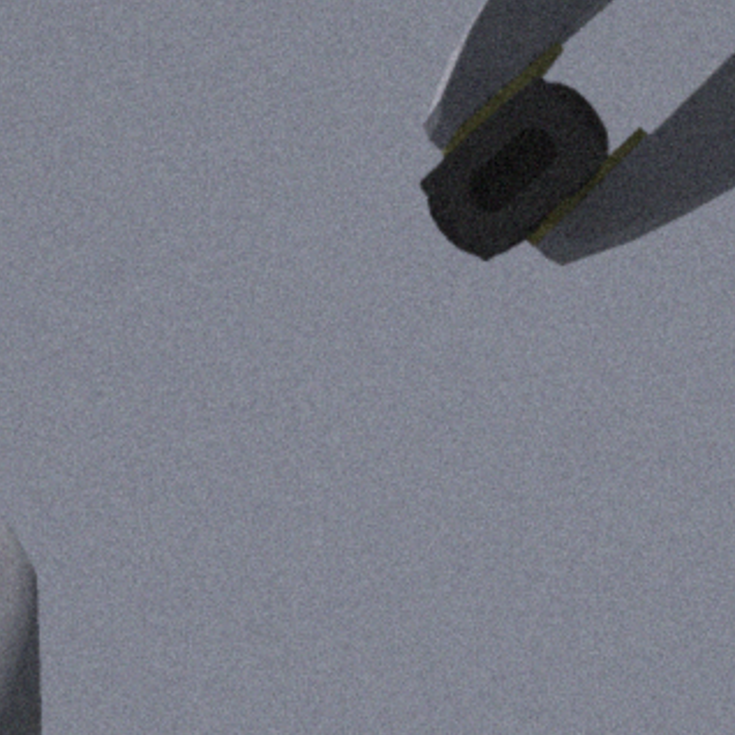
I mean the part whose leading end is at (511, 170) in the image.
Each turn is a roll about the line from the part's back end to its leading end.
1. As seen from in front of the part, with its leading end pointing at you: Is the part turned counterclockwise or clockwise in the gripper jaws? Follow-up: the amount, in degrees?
4 degrees clockwise
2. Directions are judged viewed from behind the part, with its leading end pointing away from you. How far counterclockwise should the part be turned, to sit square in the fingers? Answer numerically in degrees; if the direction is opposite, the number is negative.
-4
